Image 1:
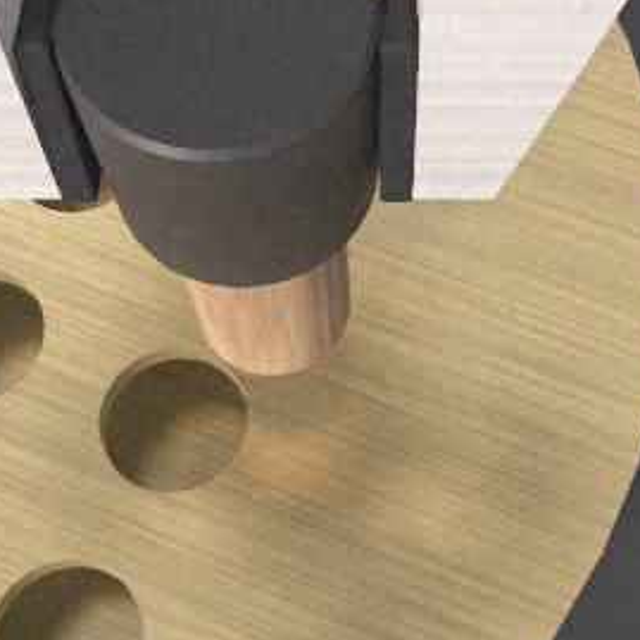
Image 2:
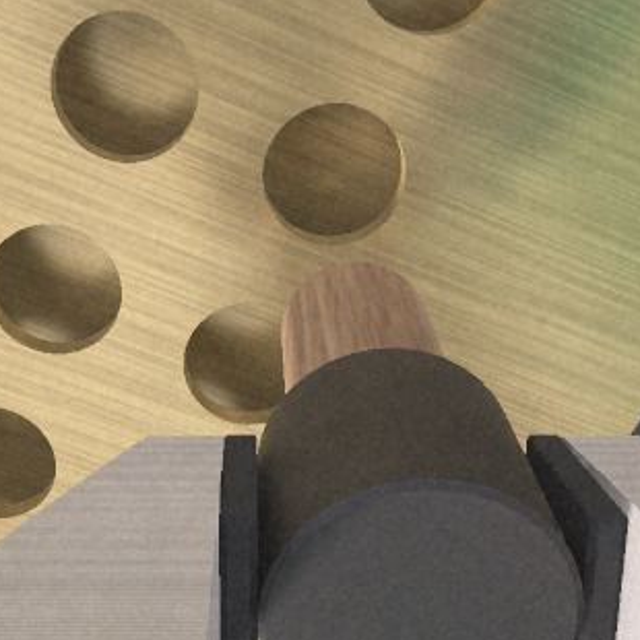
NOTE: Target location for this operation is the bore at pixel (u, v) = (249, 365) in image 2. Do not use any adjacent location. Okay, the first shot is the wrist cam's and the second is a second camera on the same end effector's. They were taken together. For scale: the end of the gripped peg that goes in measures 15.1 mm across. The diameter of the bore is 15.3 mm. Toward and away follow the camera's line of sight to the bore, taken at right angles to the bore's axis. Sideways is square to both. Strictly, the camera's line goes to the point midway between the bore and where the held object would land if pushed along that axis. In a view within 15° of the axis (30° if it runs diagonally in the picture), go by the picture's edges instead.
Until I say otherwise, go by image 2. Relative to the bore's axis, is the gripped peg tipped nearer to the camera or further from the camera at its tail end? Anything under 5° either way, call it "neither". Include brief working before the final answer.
If it were straight, the gripped peg would be seen about 22° from end-on
It's seen about 22° from end-on
Its tail end leans 22 - 22 = 0°
Final answer: neither

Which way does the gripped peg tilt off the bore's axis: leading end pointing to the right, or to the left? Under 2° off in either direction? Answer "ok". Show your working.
Leading end at [354, 331]
50 mm back along its center line: [420, 622]
If it were straight, that would be at [420, 622]
The difference has a component of 0.0 px to the left
At about 16.01 px/mm, that's 0.0 / 16.01 = 0.0 mm
Its tail end leans asin(0.0 / 50) = 0° that way
Final answer: ok

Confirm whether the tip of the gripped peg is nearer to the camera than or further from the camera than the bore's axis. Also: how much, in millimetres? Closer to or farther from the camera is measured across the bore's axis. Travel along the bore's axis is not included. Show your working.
Image 2: leading end at [354, 331], bore at [249, 365]
Image 1: leading end at [273, 301], bore at [173, 418]
Let g be the gap along the axis, d the offset away from image 2's camera, and s the offset to the right in image 2
s ≈ 11.7 mm
In image 2 it looks -3.5 mm out along the axis: 0.39 g + 0.91 d - 0.11 s = -3.5
In image 1 it looks 5.5 mm out along the axis: 0.31 g - 0.87 d - 0.37 s = 5.5
Solving: g = 11.3 mm, d = -7.3 mm
Final answer: 7.3 mm nearer

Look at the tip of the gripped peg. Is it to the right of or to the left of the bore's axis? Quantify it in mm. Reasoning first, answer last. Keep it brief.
Leading end at [354, 331], bore at [249, 365]
Gap along the axis ≈ 11.3 mm
Pushed straight in, it lands at [346, 295]
Its miss has a component of 103.1 px to the right
Scale that way ≈ 8.8 px/mm
Offset = 103.1 / 8.8 = 11.7 mm
Final answer: 11.7 mm right

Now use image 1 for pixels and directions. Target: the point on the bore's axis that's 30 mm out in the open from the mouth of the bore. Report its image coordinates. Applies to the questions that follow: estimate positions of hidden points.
[121, 317]

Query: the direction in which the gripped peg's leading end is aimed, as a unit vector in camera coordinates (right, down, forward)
[0.01, 0.43, 0.90]

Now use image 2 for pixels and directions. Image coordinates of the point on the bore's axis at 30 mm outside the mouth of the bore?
[248, 494]

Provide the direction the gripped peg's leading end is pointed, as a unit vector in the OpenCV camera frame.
[0.00, -0.44, 0.90]

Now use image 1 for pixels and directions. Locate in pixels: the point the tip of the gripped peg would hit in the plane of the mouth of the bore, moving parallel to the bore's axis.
[281, 339]

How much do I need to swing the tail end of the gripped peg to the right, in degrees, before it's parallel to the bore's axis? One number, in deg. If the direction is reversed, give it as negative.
0
